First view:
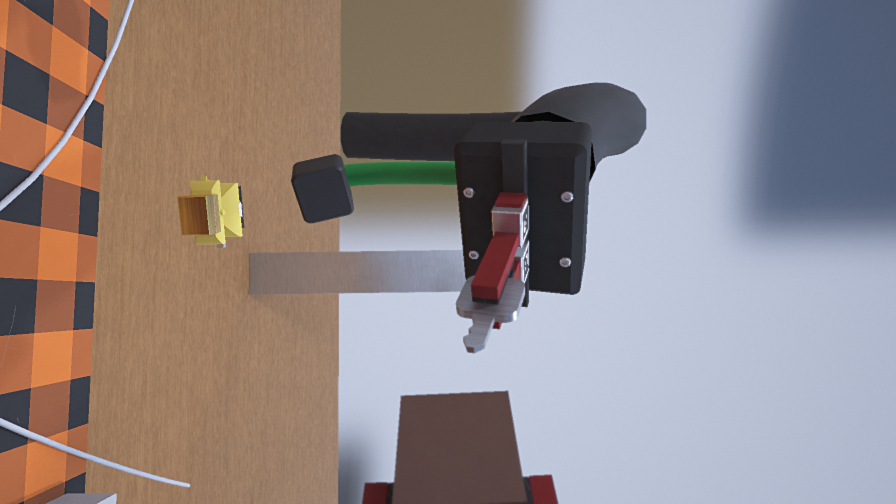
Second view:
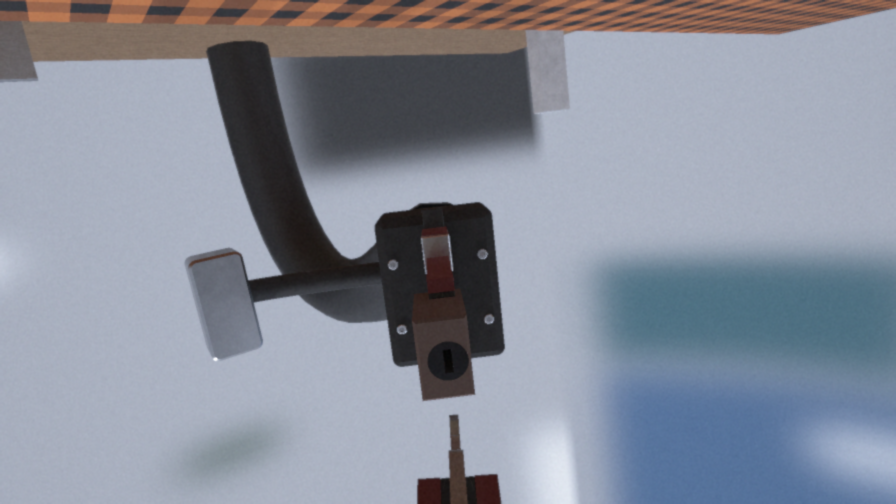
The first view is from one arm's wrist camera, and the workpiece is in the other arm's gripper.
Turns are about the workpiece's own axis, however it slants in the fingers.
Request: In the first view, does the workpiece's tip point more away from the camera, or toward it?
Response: toward

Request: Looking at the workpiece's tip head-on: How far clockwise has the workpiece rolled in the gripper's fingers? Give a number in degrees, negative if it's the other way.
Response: 0

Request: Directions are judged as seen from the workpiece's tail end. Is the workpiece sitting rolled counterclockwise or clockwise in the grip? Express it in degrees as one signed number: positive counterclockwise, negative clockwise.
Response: 0
